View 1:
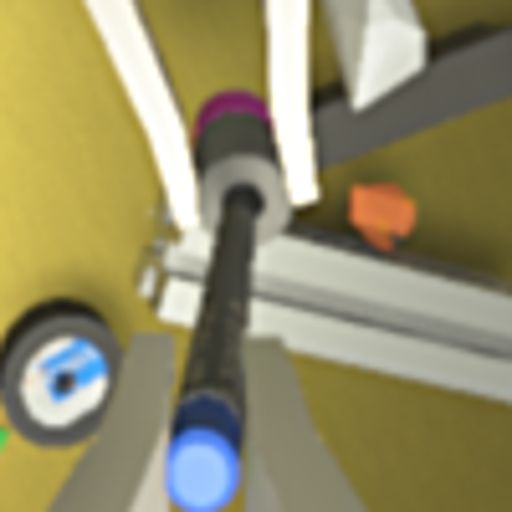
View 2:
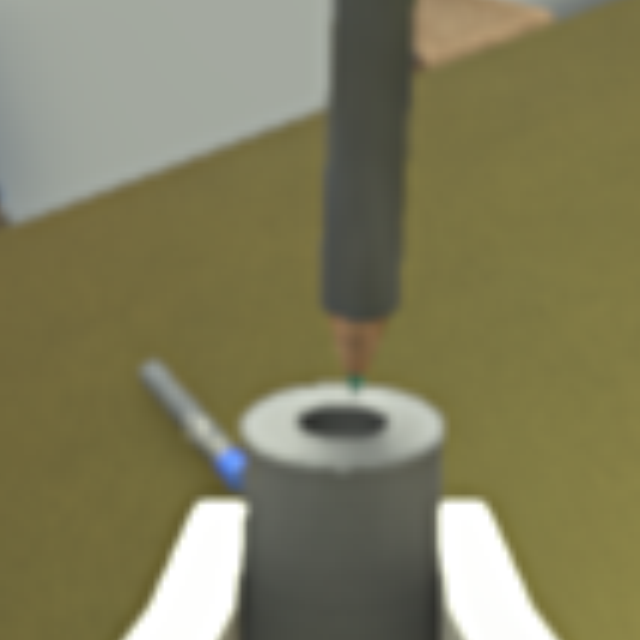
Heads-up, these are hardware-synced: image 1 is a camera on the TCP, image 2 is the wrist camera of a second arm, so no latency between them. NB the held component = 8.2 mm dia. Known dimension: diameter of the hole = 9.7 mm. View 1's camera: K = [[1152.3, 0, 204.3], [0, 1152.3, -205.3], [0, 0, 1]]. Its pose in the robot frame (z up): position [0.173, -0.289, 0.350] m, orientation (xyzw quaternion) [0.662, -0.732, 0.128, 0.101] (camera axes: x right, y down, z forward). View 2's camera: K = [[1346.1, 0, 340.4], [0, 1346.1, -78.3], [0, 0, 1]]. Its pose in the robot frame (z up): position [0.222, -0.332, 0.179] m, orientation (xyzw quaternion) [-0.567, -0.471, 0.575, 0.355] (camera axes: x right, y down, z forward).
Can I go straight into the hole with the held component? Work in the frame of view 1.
No. Tilt the held component's back end 3.3° right and 12.6° to the far side, pivoting on its leading end. Shift the held component 1.2 mm right and 1.2 mm to the near side. Then slide it straight in.
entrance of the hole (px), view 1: (243, 203)
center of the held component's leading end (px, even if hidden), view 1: (238, 215)
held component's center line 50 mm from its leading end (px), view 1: (227, 285)
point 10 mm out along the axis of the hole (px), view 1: (245, 225)
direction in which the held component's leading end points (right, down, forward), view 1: [0.06, 0.13, 0.99]
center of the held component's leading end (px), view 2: (354, 392)
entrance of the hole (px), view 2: (342, 421)
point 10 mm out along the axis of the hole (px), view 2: (342, 324)
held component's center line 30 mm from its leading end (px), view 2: (368, 120)
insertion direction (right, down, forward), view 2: [-0.01, 1.00, 0.02]
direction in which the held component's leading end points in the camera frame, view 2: [-0.04, 0.97, 0.24]
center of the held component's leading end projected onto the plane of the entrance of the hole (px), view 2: (354, 417)
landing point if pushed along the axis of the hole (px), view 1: (238, 209)
